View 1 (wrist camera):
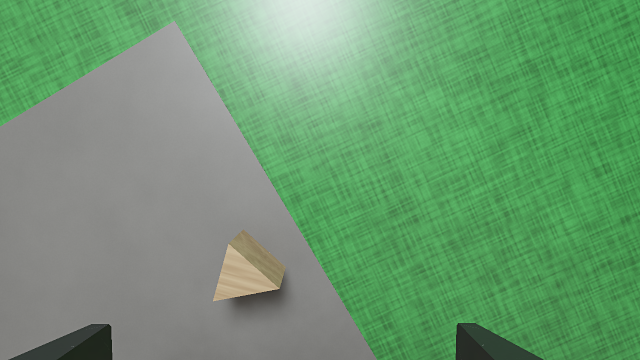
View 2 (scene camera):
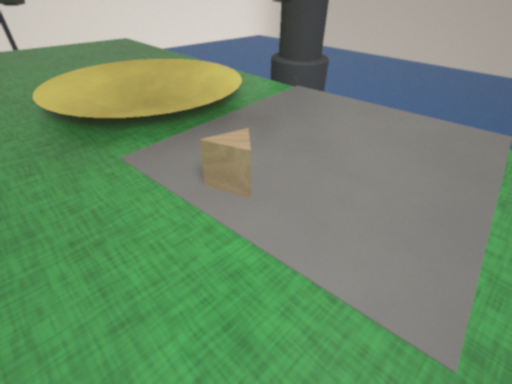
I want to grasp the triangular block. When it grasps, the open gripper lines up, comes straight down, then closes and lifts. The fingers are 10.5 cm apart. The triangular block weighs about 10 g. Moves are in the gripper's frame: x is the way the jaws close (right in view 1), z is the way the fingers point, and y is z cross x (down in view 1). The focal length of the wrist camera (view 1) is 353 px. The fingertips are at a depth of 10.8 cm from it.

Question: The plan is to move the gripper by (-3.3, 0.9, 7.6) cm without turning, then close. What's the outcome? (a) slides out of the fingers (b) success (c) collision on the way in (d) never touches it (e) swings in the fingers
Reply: b
